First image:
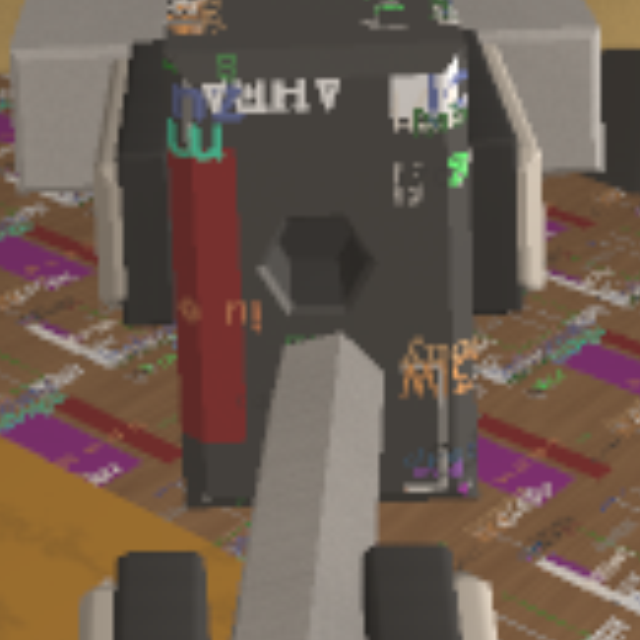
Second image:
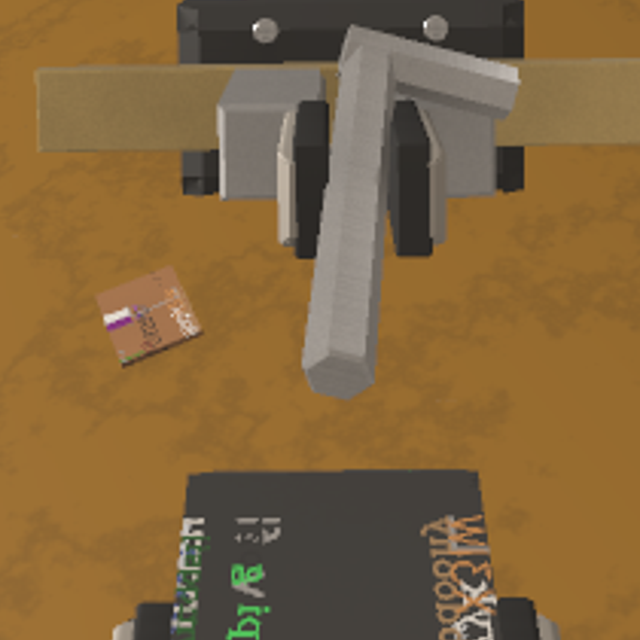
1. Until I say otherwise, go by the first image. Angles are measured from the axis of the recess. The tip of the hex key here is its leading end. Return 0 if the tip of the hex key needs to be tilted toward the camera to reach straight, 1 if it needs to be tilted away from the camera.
0
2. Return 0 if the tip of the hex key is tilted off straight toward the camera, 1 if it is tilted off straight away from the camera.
1
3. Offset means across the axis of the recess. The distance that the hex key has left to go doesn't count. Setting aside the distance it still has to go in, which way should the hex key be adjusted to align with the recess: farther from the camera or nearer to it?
Farther
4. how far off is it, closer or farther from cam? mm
closer, 2.3 mm
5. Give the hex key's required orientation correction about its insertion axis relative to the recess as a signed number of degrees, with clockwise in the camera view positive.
15°
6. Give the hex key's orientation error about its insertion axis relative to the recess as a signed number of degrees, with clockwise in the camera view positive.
-15°
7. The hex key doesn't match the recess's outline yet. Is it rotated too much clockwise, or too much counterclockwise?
It's rotated too much counterclockwise.
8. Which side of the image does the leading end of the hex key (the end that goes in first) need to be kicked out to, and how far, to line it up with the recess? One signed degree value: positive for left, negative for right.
5°
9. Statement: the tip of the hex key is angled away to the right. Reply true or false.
true
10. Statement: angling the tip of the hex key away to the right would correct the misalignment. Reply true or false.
false
